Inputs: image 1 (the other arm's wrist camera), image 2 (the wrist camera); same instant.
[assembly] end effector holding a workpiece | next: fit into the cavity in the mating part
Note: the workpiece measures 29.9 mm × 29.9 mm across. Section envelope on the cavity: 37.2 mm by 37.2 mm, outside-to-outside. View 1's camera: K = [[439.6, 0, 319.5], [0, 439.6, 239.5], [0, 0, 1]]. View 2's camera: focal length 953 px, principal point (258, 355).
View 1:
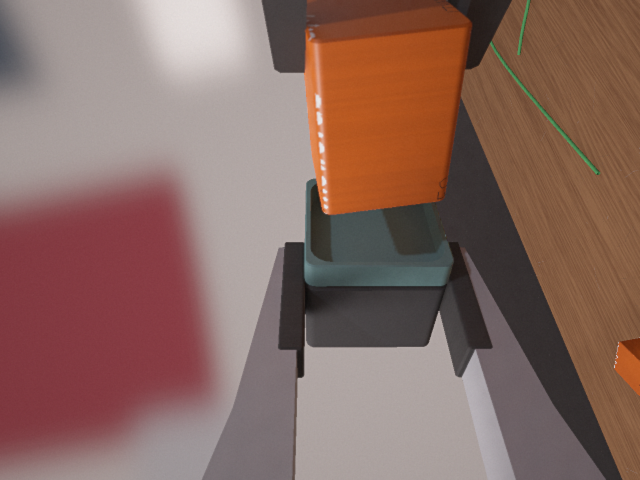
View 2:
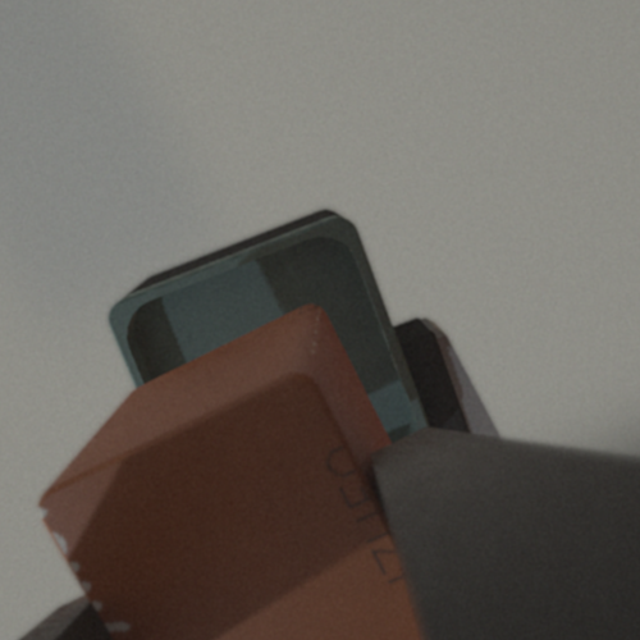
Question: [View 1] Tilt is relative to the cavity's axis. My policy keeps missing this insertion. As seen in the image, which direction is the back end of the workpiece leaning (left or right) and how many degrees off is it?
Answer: Left, 4 degrees

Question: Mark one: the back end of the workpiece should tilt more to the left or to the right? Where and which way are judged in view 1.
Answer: right

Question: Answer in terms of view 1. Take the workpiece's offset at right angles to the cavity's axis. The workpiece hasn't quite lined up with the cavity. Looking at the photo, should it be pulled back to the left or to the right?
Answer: It should be pulled back to the right.

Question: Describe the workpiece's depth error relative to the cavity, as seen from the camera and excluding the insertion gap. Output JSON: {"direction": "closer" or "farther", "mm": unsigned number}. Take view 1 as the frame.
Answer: {"direction": "closer", "mm": 4}

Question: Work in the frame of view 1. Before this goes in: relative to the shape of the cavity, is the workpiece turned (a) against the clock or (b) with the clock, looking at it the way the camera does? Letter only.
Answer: a
